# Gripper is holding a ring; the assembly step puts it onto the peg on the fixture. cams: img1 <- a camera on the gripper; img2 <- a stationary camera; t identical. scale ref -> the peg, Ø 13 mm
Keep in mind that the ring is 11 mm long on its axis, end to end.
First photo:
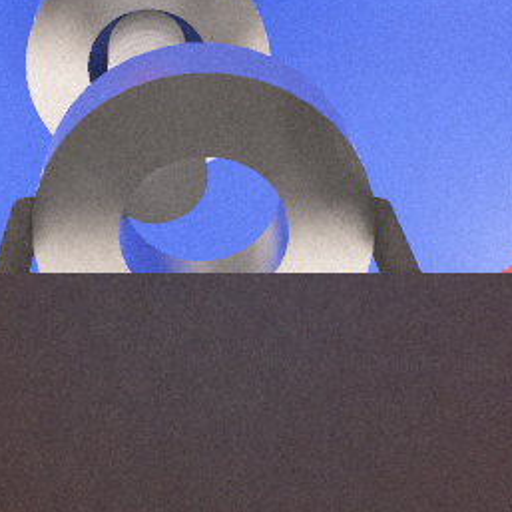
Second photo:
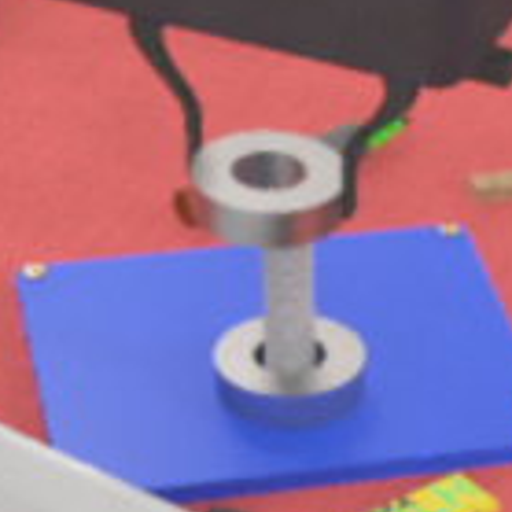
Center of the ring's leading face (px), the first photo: [201, 192]
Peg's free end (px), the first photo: [155, 177]
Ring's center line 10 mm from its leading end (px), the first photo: [203, 231]
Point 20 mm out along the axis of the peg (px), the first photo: [161, 260]
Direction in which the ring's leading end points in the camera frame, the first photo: [0.00, -0.37, 0.93]
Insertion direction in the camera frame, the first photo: [-0.04, -0.38, 0.92]
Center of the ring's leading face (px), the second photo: [268, 208]
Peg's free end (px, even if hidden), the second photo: [286, 219]
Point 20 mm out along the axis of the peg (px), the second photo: [284, 148]
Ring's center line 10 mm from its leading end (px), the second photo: [268, 173]
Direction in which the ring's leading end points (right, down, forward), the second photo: [-0.08, 0.76, 0.64]
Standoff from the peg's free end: 1.0 mm
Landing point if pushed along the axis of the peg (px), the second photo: [268, 211]
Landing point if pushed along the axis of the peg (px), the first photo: [200, 188]
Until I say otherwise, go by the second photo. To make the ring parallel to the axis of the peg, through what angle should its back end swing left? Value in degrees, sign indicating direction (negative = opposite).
1.9
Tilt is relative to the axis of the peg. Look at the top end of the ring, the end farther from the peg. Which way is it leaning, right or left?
Right
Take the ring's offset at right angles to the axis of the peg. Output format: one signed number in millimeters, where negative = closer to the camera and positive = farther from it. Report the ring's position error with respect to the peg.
3.8
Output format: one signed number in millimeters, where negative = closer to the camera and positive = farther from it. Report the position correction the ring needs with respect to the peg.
-3.8
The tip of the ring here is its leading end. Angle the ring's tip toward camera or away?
toward
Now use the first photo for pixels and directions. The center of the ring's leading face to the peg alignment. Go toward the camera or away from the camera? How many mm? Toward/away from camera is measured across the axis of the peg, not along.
Toward, 2.2 mm
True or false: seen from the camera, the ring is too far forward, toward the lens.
False
